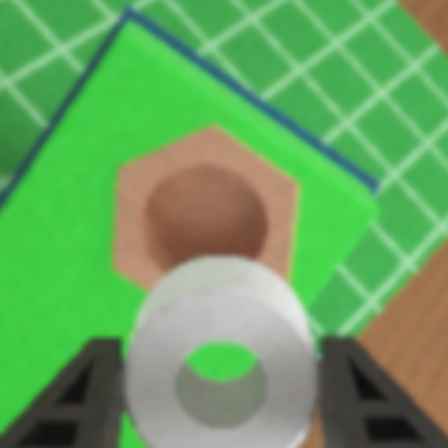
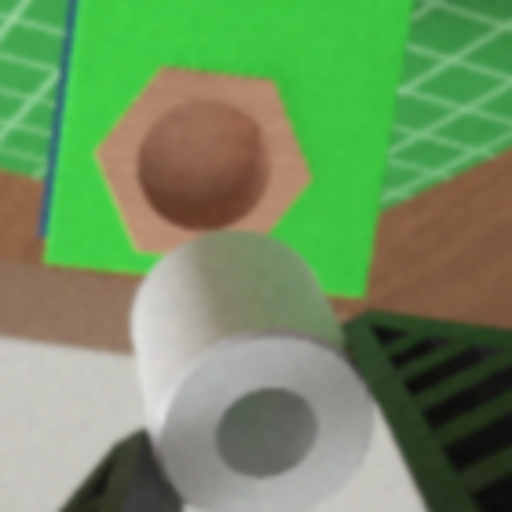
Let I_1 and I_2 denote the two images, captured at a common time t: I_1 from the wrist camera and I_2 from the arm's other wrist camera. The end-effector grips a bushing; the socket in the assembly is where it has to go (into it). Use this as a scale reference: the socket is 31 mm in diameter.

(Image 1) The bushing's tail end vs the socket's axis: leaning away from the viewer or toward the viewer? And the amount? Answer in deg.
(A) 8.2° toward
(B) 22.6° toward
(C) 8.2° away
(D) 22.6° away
A

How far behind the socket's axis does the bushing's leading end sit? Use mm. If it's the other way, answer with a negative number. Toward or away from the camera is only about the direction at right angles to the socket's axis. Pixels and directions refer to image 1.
-1
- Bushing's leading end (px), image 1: [221, 341]
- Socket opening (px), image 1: [204, 227]
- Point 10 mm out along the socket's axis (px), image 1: [203, 238]
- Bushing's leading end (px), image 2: [228, 317]
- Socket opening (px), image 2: [204, 166]
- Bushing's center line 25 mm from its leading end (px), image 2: [259, 412]
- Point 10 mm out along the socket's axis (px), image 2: [208, 179]
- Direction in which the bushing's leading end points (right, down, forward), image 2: [-0.13, -0.26, 0.96]

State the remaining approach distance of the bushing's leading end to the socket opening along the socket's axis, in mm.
Can't tell exactly at this size: probably 67 to 97 mm. A closer look would help.
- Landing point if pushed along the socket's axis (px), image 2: [189, 177]
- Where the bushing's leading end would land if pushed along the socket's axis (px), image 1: [222, 224]

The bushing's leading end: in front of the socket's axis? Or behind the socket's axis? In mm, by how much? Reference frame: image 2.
Behind, 1 mm

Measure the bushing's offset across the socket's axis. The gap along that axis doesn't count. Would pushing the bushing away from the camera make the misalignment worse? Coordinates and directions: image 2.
Yes
